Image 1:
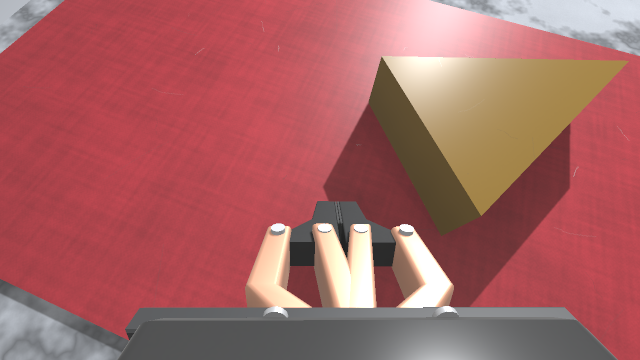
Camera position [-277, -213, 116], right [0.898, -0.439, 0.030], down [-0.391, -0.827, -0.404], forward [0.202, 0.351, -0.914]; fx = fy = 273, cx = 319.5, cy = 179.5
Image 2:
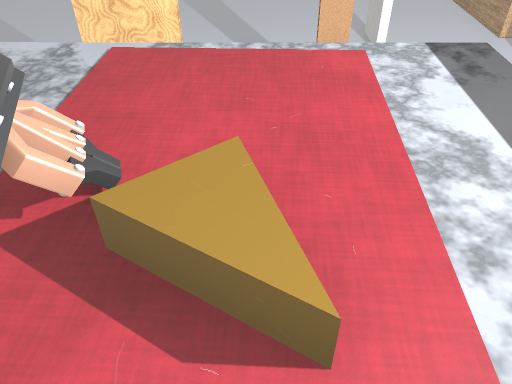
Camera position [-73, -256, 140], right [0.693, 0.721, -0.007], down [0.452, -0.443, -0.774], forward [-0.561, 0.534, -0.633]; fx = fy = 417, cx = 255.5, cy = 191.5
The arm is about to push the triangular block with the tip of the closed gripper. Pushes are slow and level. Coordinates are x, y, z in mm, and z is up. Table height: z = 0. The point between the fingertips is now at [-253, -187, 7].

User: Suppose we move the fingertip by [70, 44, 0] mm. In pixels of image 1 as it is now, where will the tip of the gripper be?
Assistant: [415, 83]

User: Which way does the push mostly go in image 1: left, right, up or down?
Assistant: up

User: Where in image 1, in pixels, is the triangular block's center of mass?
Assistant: [479, 123]

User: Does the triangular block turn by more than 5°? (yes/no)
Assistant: yes

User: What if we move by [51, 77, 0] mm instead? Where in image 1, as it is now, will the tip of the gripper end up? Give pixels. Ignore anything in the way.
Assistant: [353, 52]
